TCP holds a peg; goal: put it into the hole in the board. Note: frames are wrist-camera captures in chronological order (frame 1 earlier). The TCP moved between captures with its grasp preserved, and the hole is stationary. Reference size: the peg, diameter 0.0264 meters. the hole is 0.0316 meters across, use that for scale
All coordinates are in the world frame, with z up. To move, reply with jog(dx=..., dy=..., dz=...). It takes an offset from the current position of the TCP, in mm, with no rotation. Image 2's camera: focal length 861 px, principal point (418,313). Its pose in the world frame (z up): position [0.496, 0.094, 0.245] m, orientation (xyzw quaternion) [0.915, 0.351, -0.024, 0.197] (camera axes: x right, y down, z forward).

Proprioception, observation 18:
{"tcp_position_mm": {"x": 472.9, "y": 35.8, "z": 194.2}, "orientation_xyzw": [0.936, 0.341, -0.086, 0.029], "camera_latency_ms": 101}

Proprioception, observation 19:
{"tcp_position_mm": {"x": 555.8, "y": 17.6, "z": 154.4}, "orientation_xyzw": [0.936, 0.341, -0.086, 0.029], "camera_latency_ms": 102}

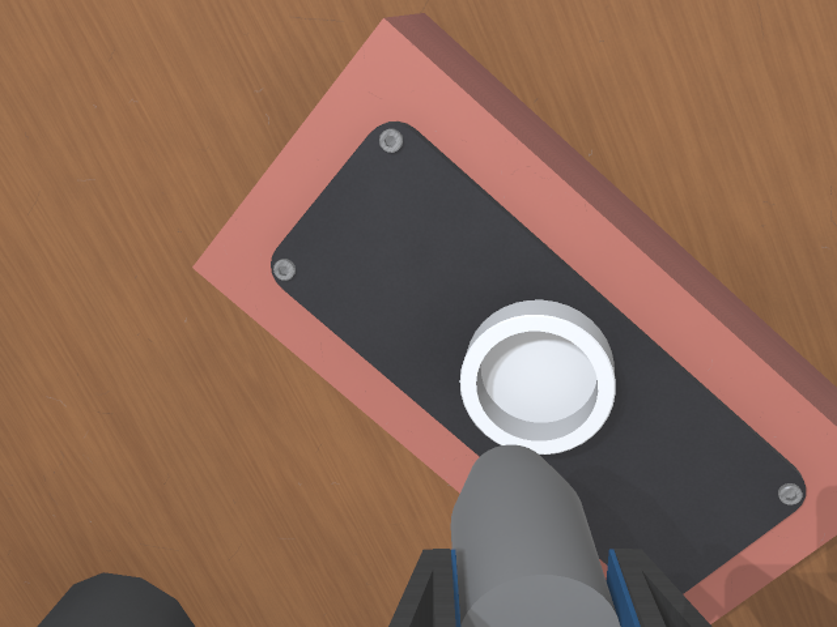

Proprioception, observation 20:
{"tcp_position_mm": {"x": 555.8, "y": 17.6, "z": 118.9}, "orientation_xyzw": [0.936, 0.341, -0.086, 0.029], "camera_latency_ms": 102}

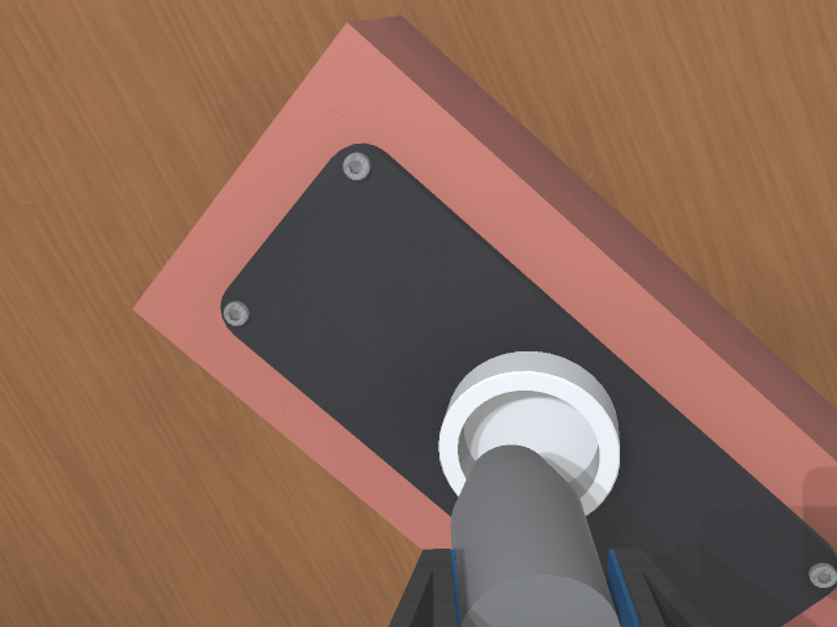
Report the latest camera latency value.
102 ms

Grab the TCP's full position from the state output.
{"x": 555.8, "y": 17.6, "z": 118.9}

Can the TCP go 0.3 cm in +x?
jog(dx=3.0, dy=0.0, dz=0.0)

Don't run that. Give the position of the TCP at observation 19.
{"x": 555.8, "y": 17.6, "z": 154.4}
